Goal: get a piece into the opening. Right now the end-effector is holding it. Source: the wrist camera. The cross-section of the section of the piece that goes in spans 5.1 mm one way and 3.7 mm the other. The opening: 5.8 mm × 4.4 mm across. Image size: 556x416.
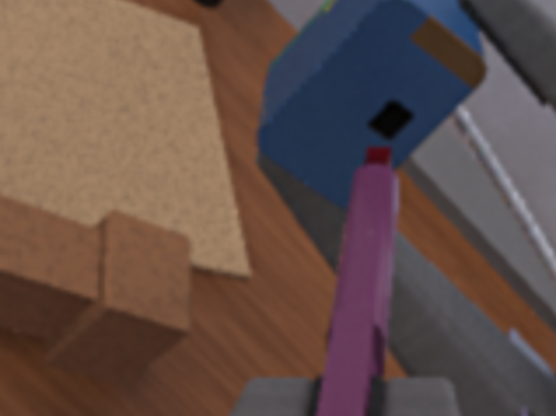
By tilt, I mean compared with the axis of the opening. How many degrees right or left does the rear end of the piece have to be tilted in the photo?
4° right.

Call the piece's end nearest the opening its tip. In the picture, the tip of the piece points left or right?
right

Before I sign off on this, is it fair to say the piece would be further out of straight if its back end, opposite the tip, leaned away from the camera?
No

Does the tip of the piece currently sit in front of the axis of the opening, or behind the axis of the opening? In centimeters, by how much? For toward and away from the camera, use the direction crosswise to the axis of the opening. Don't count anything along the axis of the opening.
0.34 cm behind

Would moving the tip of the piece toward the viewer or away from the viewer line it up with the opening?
toward

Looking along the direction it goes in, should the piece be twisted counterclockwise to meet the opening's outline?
No.

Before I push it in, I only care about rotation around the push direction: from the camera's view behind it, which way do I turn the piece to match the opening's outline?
Clockwise

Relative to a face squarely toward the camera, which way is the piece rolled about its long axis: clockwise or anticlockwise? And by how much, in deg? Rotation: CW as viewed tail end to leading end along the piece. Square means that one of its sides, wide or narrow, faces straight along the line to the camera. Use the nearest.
7° anticlockwise

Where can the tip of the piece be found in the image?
(379, 161)

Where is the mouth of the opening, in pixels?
(390, 120)

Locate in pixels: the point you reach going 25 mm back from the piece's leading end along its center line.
(368, 249)

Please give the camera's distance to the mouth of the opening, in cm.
17.4 cm

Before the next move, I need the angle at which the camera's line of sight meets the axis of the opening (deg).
28

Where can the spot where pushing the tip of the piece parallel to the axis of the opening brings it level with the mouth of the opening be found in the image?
(378, 141)
